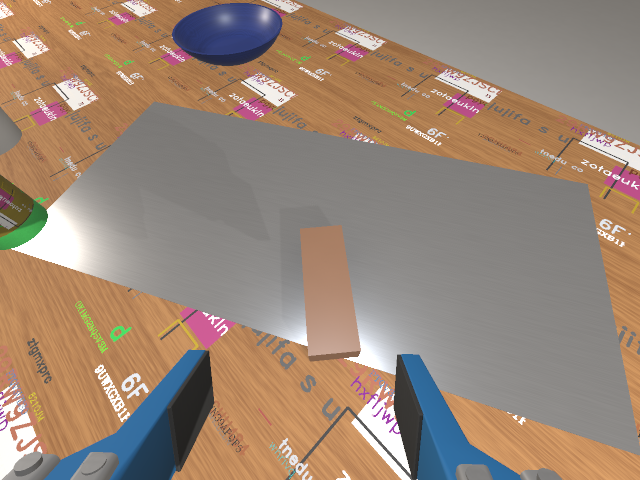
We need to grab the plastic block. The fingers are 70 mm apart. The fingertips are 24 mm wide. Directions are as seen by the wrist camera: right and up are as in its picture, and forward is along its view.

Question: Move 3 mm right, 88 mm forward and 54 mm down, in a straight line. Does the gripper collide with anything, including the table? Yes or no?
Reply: Yes
